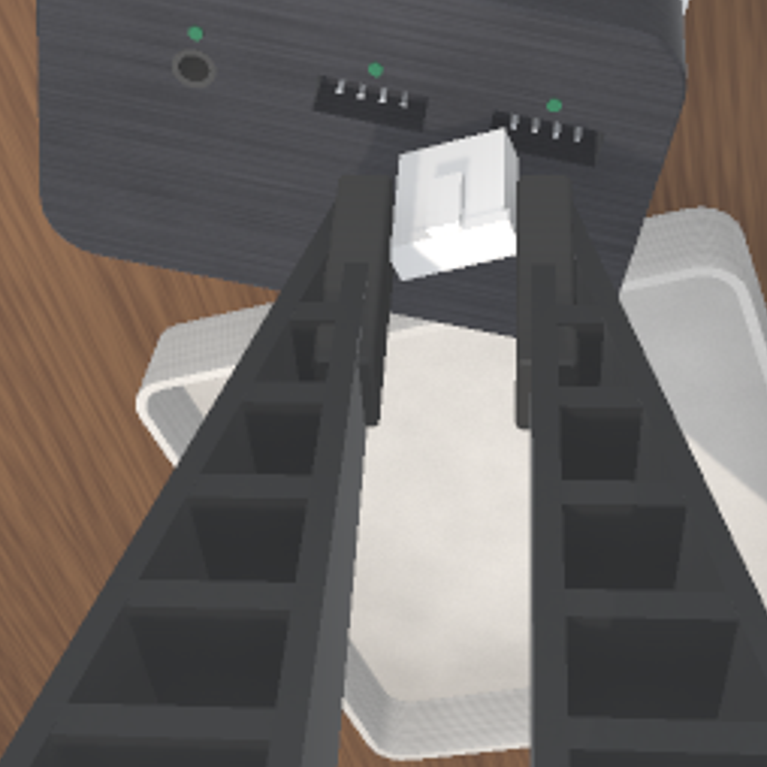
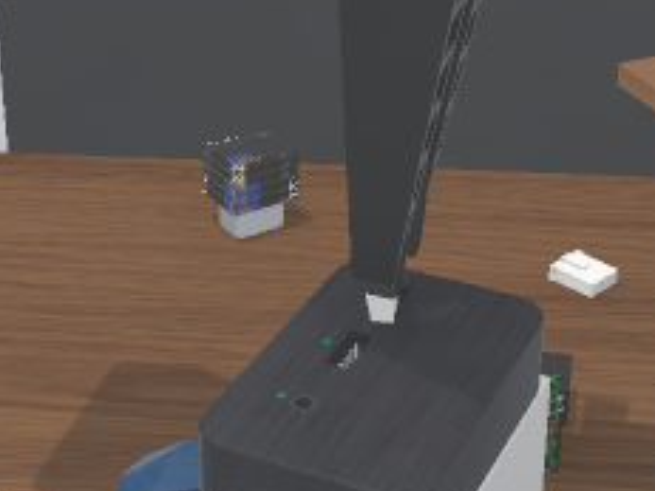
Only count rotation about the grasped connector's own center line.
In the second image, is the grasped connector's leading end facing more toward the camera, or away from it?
Away
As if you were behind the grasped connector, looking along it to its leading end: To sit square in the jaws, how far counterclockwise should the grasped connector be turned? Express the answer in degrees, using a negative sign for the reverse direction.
-18.6
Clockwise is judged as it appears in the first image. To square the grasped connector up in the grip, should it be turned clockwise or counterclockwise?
Clockwise
